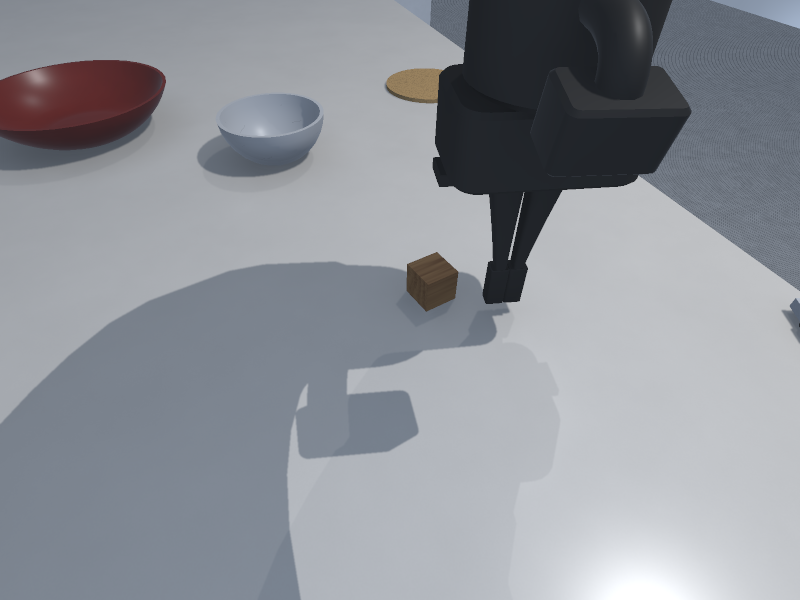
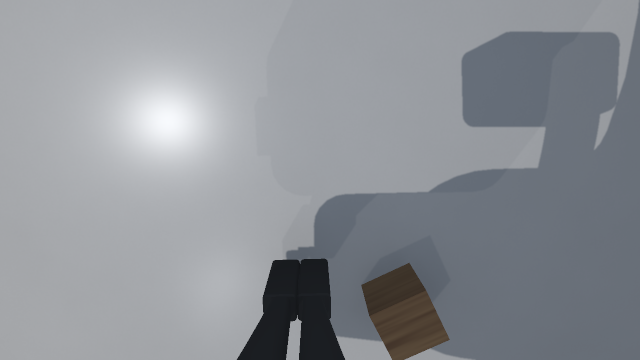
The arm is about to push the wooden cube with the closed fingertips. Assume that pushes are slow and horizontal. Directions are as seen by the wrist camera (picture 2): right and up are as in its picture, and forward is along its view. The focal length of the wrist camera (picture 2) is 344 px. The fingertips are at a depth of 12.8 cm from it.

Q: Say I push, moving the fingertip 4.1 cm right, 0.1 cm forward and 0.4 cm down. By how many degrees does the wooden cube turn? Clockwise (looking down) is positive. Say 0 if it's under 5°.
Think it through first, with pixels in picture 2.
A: The push goes from (300, 270) to (408, 278).
In picture 2, it goes mostly right.
The center of mass is at (402, 310).
The push's line passes above the center of mass.
Pushing right, above the center of mass, turns it clockwise.
Answer: 25
